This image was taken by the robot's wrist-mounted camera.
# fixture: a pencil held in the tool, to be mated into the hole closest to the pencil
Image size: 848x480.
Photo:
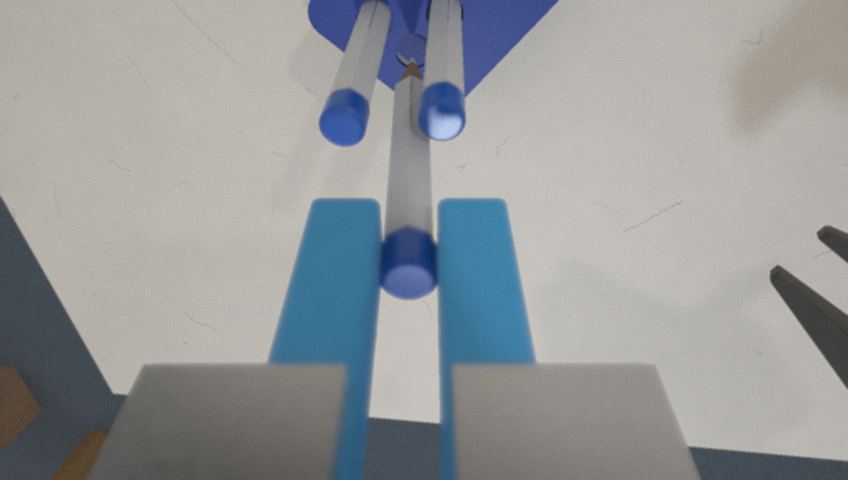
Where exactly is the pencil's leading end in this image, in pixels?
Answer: (412, 59)
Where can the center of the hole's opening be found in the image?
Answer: (413, 51)
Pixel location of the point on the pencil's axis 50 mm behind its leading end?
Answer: (410, 153)
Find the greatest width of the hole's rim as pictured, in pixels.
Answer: 36 px
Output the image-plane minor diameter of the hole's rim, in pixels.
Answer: 35 px
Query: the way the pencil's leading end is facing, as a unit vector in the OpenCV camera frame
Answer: [-0.01, -0.64, 0.77]
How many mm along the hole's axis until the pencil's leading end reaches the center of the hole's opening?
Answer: 7.0 mm
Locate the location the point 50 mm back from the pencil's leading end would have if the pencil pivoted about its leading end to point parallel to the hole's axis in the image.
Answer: (399, 156)
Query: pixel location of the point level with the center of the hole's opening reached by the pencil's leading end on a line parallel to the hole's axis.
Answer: (413, 49)
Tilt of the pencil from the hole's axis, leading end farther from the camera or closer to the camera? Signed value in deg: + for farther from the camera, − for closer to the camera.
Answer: 1
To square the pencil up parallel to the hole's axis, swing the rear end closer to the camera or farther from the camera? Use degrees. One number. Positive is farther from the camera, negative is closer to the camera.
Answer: 1
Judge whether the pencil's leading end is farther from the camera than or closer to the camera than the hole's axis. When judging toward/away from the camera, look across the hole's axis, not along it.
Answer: closer
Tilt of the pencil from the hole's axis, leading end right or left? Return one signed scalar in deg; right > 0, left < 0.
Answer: -3
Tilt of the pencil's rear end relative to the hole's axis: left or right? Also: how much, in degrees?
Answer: right, 3 degrees
